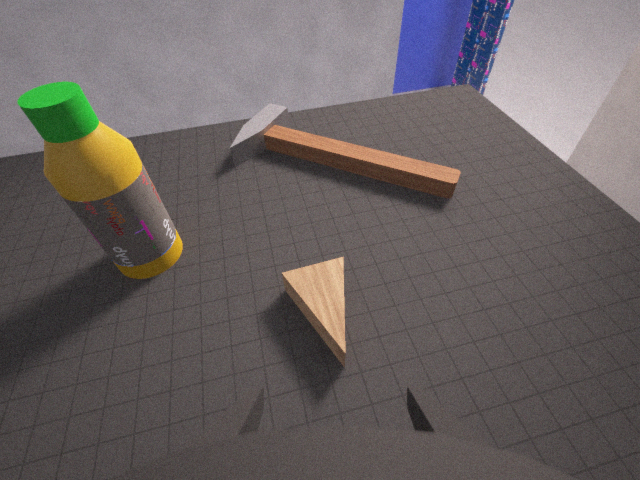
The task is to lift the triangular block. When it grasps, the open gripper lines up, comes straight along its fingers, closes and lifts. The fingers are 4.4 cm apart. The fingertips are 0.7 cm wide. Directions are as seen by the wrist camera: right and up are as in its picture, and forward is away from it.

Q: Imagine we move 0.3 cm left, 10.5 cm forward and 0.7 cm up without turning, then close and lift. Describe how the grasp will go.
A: It's held firmly, and lifts cleanly.

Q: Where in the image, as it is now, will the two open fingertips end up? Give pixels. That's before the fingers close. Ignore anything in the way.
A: (287, 308) and (358, 307)

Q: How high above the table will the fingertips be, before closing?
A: 1.3 cm

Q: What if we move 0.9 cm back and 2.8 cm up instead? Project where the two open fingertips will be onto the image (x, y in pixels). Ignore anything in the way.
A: (258, 311) and (415, 310)

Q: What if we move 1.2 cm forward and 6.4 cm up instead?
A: (269, 194) and (398, 192)

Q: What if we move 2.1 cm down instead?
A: (263, 466) and (407, 466)

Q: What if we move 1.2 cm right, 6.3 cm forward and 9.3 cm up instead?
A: (310, 148) and (400, 146)
